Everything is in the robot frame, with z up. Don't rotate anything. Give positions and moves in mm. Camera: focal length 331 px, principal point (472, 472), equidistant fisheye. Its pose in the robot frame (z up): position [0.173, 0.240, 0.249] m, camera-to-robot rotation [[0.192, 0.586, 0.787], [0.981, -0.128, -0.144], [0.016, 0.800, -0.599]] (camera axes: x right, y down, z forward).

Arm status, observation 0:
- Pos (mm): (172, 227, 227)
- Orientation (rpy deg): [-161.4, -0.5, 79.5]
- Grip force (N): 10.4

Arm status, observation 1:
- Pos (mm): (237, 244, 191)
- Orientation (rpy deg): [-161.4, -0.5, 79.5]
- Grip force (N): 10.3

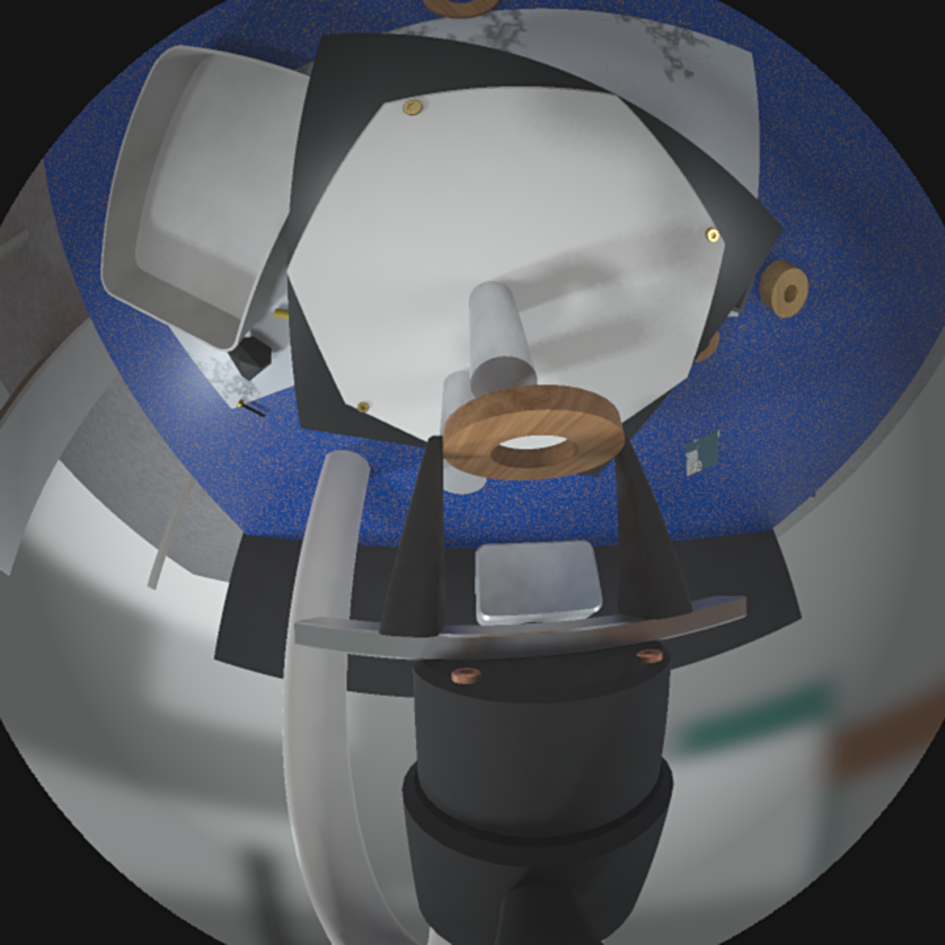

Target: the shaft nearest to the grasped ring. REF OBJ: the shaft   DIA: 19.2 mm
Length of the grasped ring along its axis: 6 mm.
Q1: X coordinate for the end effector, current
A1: 237
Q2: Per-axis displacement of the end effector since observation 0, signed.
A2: (65, 17, -36)
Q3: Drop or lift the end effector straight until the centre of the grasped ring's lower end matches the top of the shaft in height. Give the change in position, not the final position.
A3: (0, 0, -16)
